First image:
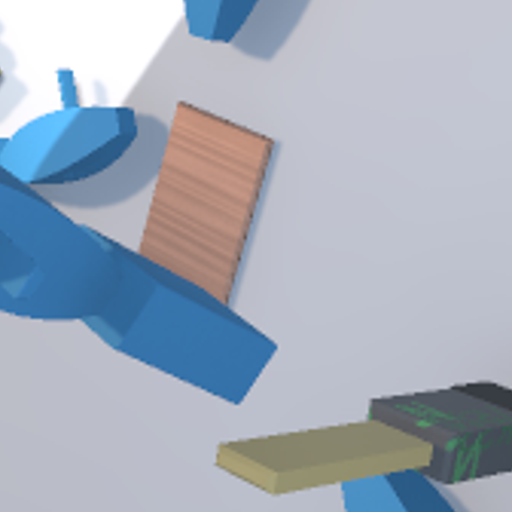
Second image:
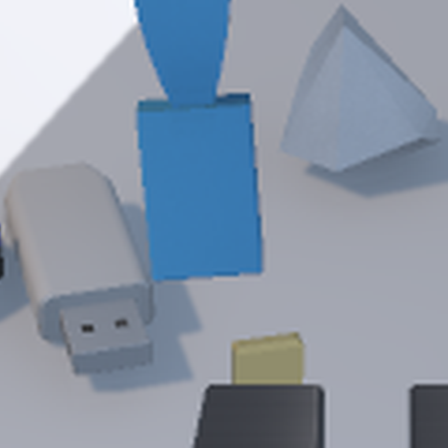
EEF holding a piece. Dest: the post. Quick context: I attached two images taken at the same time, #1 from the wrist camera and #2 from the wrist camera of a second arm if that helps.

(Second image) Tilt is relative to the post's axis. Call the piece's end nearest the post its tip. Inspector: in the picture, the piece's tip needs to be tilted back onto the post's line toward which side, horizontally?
Left
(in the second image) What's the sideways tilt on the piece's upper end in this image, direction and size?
Left, 5°
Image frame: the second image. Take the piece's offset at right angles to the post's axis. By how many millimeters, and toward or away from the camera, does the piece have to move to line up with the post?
11.2 mm toward the camera.
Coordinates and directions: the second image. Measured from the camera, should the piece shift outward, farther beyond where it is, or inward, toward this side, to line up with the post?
Inward
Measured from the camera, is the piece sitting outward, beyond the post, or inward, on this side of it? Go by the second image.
Outward
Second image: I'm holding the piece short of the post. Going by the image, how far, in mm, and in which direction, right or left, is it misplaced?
6.8 mm, left
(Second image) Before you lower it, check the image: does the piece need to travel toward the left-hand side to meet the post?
No
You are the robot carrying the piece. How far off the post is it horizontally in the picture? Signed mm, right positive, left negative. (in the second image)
-6.8 mm
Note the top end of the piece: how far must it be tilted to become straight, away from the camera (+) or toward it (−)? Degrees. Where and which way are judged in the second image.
-20°
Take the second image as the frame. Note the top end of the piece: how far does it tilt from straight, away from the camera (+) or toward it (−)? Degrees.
20°
